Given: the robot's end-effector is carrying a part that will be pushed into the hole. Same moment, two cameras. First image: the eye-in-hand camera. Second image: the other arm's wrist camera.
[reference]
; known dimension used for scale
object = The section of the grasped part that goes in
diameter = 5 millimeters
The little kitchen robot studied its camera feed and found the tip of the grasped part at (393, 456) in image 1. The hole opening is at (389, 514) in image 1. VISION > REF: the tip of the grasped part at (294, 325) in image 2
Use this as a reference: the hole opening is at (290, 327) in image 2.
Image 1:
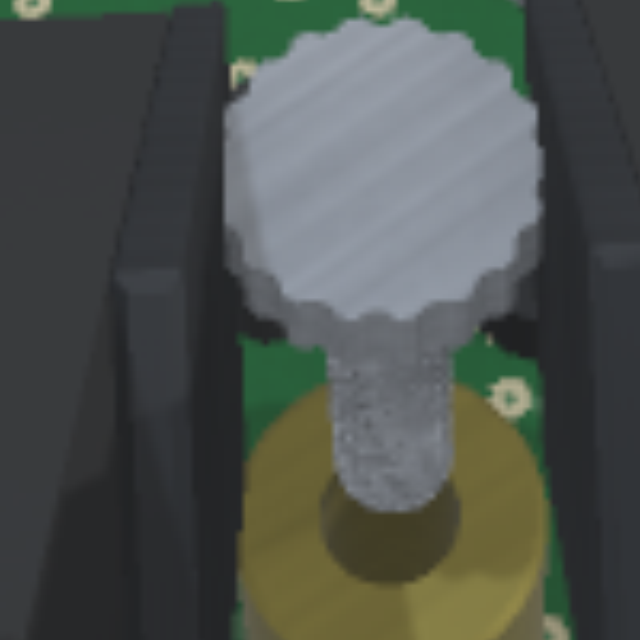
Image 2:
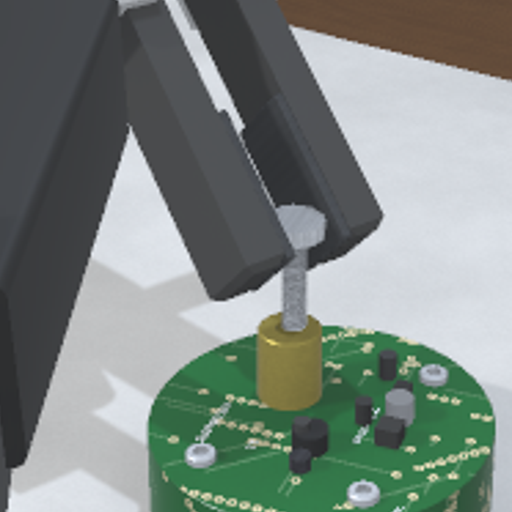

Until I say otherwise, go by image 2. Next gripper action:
Shift the part 1 mm to the left and 2 mm further from the camera. Then guide it straight in.
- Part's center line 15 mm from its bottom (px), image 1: (385, 281)
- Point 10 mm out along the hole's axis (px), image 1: (384, 403)
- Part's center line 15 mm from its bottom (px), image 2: (294, 258)
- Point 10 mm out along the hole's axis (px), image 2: (290, 283)
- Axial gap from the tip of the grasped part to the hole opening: 1 mm
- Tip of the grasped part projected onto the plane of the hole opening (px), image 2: (294, 331)
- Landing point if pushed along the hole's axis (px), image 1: (394, 471)
